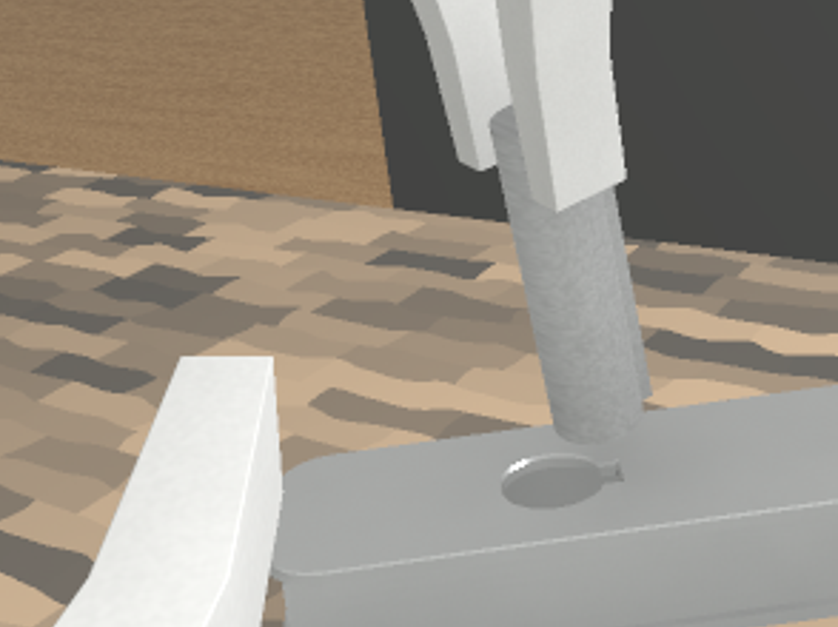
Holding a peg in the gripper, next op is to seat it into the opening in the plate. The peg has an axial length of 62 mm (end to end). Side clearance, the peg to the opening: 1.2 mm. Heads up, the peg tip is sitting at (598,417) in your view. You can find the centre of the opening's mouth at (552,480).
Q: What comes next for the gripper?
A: Swing the peg's upper end 4 degrees to the right and 8 degrees further from the camera, pivoting on its lower end. Twist it 28 degrees clockwise, as seen from its upper end. Shift the peg 9.8 mm to the left and 3.0 mm nearer to the camera. Then push it straight in.
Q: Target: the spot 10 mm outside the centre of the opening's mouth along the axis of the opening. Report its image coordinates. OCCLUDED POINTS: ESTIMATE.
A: (546,430)
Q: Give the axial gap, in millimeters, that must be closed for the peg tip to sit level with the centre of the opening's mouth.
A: 10.0 mm
